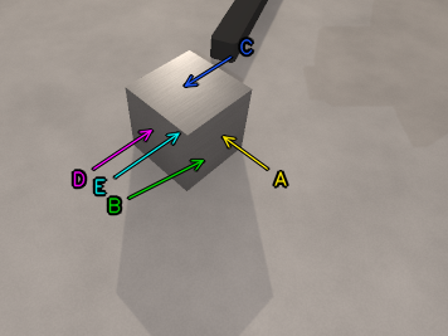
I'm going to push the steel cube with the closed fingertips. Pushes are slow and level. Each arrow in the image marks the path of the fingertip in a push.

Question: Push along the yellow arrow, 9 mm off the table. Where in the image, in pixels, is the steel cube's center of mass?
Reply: (188, 119)

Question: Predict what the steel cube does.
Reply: It slides, and turns counterclockwise by about 10° (seen from above).
